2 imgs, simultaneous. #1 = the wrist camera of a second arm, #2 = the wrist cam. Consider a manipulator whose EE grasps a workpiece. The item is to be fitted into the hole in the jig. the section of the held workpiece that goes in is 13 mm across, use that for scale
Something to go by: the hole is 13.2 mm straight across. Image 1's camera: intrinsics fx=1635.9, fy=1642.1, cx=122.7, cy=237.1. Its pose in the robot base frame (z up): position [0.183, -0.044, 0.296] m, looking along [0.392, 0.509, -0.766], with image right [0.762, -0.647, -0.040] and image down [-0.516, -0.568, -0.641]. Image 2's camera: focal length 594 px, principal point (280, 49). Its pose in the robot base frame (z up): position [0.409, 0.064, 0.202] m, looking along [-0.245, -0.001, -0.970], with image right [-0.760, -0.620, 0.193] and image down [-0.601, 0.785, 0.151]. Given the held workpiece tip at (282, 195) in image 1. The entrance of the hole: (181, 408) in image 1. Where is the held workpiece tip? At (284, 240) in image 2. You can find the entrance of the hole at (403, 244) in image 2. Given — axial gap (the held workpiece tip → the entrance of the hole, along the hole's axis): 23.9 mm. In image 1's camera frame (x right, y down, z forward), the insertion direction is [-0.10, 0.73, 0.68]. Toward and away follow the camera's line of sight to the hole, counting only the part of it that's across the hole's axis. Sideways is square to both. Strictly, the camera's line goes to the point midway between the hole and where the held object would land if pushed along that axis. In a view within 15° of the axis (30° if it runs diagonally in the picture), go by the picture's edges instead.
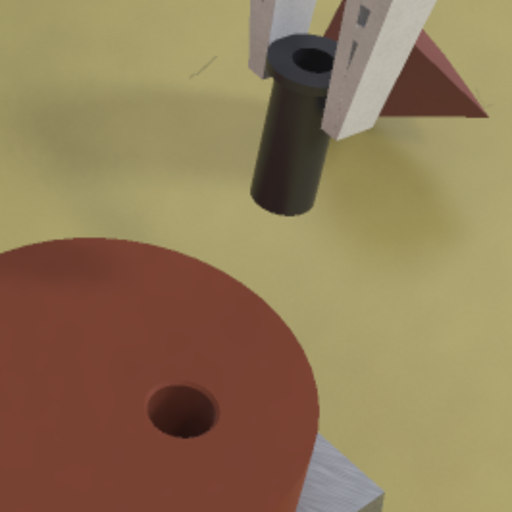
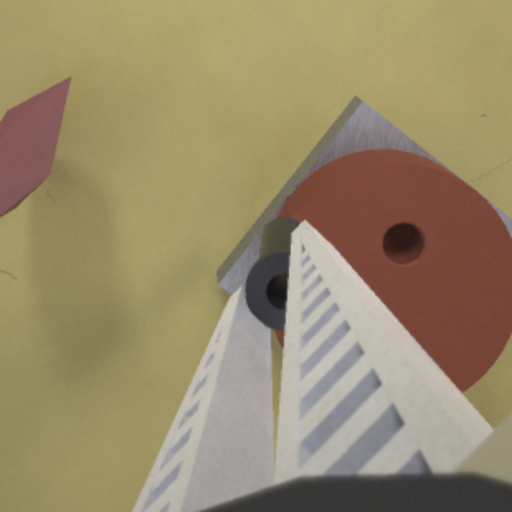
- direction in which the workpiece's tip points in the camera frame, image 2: [0.00, -0.03, 1.00]
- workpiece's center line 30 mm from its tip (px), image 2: (284, 287)
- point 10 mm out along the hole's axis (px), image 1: (188, 373)
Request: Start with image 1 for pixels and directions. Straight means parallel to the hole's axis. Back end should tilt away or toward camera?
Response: toward
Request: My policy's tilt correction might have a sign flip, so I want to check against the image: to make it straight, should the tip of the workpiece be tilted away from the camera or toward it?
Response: The tip should be tilted away from the camera.
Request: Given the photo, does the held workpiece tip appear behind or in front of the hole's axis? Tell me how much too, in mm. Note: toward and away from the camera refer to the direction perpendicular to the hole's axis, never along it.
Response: behind, 39.2 mm
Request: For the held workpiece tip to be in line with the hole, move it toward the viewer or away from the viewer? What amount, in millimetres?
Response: toward, 39.2 mm
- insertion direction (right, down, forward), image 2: [-0.05, -0.03, 1.00]
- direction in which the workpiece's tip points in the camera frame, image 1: [-0.12, 0.76, 0.64]
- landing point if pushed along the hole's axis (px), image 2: (280, 213)
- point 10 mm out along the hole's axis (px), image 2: (412, 256)
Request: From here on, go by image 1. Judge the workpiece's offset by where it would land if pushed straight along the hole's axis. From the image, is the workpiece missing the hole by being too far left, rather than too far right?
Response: No
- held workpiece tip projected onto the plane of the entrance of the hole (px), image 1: (262, 281)
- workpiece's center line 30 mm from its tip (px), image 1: (311, 69)
